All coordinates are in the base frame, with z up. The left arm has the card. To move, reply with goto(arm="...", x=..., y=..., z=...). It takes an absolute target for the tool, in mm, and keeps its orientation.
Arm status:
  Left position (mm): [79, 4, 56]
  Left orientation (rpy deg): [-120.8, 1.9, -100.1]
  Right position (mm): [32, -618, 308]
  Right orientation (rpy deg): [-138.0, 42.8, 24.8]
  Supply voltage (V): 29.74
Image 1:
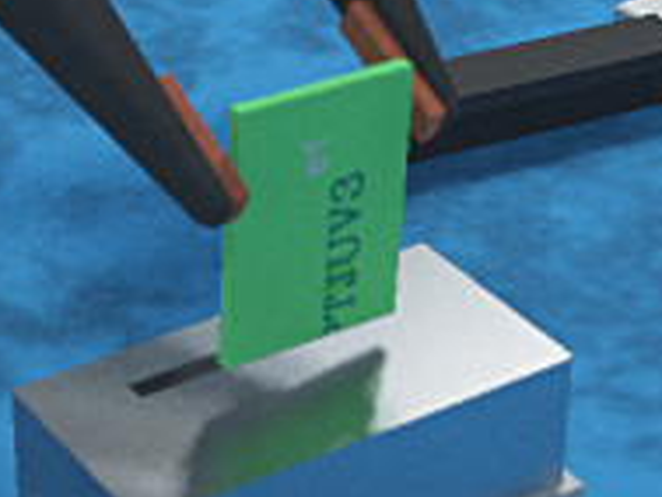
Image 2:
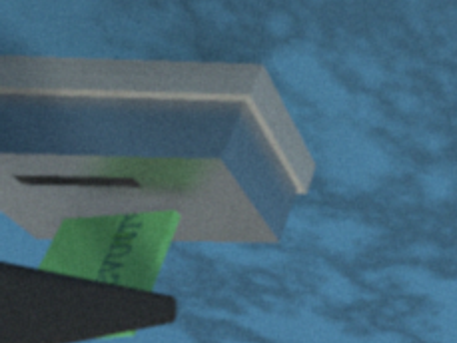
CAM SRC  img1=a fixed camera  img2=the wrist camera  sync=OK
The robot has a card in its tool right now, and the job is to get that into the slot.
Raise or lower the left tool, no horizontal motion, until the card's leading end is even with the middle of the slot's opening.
goto(arm="left", x=79, y=4, z=52)

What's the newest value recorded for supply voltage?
29.74 V
